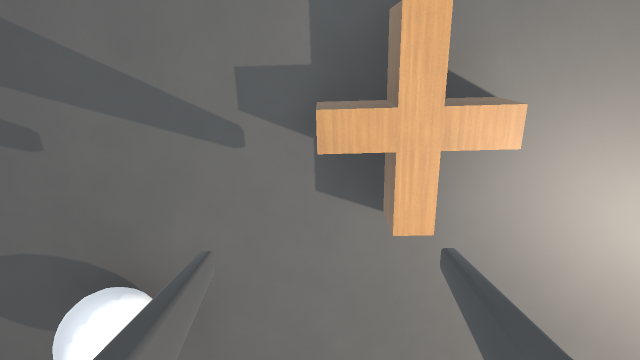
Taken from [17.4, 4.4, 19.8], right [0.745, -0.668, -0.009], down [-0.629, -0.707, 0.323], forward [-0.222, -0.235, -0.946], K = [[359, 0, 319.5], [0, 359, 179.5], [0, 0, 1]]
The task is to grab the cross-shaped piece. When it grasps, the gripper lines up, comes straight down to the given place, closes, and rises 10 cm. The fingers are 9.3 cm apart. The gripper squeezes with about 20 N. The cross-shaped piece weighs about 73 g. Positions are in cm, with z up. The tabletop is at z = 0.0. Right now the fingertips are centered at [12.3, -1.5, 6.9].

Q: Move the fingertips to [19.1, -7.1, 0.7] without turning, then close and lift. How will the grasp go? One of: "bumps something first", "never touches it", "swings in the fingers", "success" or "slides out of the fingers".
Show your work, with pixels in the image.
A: Open fingertips: [398, 197] and [563, 195]
Their height above the table: 0.7 cm
Way in: a finger hits the cross-shaped piece at [408, 208].
Answer: bumps something first

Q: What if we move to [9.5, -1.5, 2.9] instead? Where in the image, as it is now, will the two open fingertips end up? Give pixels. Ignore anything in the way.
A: [199, 251] and [373, 249]

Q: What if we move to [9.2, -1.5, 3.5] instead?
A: [191, 260] and [370, 258]
